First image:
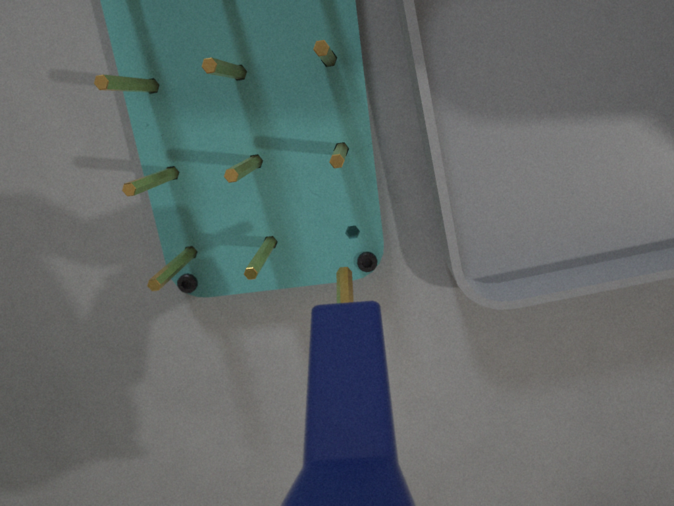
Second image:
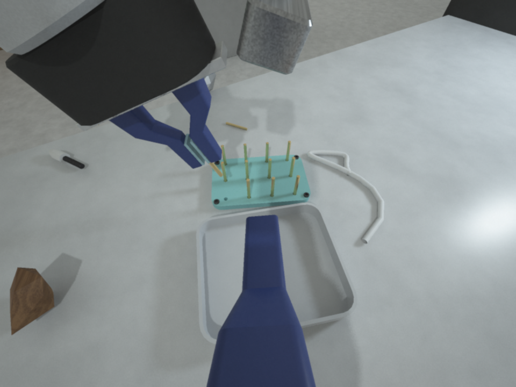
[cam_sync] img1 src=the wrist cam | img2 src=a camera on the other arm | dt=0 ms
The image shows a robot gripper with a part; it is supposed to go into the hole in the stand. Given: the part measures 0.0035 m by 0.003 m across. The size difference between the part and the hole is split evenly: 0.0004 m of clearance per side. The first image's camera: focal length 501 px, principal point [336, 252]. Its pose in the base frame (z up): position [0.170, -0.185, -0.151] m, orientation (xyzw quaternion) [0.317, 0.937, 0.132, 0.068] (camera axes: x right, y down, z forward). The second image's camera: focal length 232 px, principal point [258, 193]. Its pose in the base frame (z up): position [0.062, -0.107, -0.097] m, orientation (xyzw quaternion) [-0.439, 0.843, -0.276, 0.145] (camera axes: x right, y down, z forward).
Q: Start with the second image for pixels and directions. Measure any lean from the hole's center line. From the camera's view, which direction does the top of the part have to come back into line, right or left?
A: Right
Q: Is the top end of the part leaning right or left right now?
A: Left
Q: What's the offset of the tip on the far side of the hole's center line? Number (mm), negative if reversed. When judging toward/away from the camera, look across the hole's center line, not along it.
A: 1
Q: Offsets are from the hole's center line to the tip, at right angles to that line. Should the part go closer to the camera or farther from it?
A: Closer
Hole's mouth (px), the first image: [352, 232]
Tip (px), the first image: [344, 271]
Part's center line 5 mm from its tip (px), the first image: [344, 286]
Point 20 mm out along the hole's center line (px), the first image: [351, 252]
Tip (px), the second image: [221, 175]
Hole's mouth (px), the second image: [225, 198]
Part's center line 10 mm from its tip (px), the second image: [215, 168]
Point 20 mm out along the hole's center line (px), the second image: [223, 186]
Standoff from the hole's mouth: 35 mm
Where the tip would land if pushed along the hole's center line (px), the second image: [225, 197]
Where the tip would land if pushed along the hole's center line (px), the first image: [347, 232]
